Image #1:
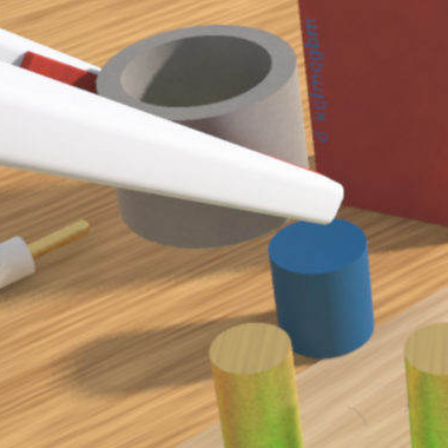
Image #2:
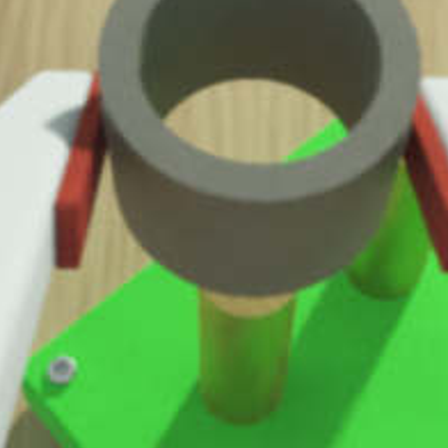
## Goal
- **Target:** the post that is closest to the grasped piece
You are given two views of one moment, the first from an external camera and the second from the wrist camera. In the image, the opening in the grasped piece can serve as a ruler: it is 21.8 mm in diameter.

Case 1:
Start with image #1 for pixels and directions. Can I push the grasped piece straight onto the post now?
Yes. It's lined up and straight, so guide it straight on.
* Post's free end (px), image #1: [250, 348]
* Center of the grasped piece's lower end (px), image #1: [214, 194]
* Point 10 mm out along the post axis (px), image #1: [242, 297]
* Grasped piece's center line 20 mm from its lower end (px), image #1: [197, 77]
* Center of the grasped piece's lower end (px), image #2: [252, 168]
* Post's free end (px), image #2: [249, 267]
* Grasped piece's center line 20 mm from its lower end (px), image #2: [259, 63]
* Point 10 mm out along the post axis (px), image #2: [251, 232]
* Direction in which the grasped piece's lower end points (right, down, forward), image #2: [-0.03, 0.52, 0.85]
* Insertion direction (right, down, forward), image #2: [-0.03, 0.52, 0.85]
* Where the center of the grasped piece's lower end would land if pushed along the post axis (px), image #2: [245, 283]
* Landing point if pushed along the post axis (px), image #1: [238, 353]

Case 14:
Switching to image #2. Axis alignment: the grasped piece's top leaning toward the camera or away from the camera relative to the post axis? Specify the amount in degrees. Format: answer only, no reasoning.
0°

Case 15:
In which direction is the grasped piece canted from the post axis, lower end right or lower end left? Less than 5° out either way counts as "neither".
neither
